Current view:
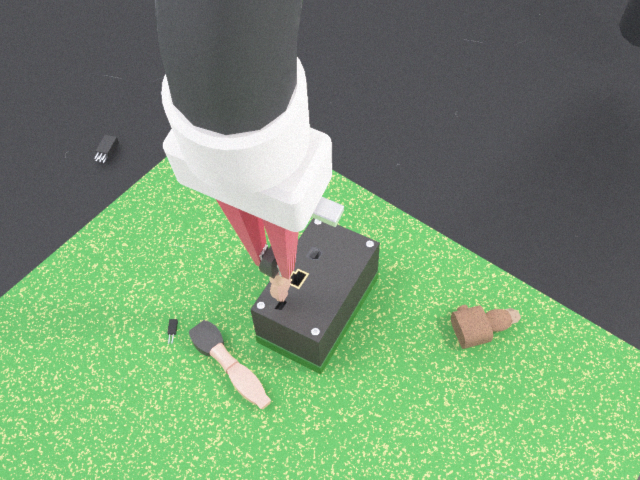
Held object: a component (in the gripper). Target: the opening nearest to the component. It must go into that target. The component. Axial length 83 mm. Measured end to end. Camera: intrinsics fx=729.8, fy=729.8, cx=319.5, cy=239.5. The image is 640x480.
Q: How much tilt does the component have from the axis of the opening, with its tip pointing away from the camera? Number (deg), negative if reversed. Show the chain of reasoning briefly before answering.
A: If it were straight, the component would be seen about 31° from end-on
It's seen about 19° from end-on
Its rear end leans 31 - 19 = 12° toward the camera, so its tip points away from the camera
Answer: 12
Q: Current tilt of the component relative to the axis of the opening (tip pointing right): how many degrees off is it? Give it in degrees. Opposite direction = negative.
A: 2
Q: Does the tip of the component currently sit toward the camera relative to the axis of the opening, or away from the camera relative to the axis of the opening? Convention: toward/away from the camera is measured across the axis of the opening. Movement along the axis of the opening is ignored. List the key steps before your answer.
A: Tip at (283, 296), opening at (281, 304)
Gap along the axis ≈ 5.3 mm
Pushed straight in, it lands at (283, 300)
Its miss has a component of 3.6 px away from the camera
Scale that way ≈ 1.26 px/mm
Offset = 3.6 / 1.26 = 2.9 mm
Answer: away
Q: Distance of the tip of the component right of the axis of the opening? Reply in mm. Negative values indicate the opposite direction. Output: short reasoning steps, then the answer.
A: Tip at (283, 296), opening at (281, 304)
Gap along the axis ≈ 5.3 mm
Pushed straight in, it lands at (283, 300)
Its miss has a component of 3.0 px right
Scale that way ≈ 1.45 px/mm
Offset = 3.0 / 1.45 = 2.1 mm
Answer: 2.1
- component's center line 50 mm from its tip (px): (277, 271)
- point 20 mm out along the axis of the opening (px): (279, 289)
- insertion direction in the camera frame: [0.03, 0.57, 0.82]
